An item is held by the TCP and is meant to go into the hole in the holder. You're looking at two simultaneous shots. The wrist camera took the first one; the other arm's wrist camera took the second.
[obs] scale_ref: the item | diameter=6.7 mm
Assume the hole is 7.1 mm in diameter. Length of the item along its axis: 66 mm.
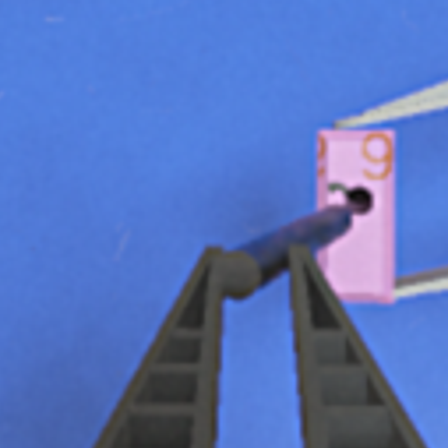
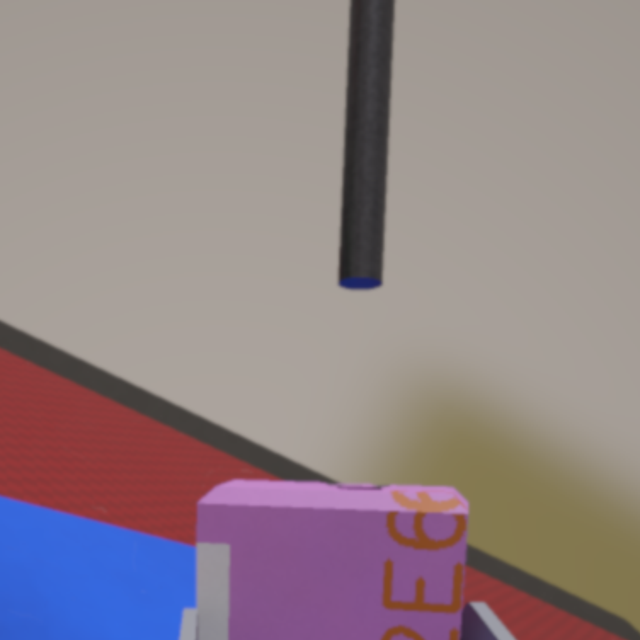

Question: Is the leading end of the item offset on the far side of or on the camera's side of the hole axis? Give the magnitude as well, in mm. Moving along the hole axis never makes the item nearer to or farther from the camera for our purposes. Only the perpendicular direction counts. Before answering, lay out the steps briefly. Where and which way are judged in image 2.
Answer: Leading end at [360, 284], hole at [359, 488]
Gap along the axis ≈ 29.9 mm
Pushed straight in, it lands at [351, 485]
Its miss has a component of 2.5 px away from the camera
Scale that way ≈ 0.56 px/mm
Offset = 2.5 / 0.56 = 4.5 mm
Answer: far side, 4.5 mm

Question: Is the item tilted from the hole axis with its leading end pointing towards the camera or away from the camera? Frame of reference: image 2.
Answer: towards

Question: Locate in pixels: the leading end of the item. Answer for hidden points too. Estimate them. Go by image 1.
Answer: [336, 220]

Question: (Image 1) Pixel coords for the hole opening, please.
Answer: [359, 200]

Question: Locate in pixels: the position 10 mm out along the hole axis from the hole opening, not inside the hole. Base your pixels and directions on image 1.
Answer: [359, 204]

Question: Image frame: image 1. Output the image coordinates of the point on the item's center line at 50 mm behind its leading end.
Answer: [269, 257]

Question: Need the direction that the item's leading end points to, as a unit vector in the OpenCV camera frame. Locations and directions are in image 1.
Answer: [0.34, 0.05, 0.94]

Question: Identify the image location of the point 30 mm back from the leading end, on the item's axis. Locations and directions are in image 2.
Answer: [369, 78]

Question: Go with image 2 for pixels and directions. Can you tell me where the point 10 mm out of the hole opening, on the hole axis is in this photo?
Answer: [362, 420]

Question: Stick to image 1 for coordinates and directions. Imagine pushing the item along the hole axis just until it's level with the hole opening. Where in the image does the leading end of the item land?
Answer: [340, 207]
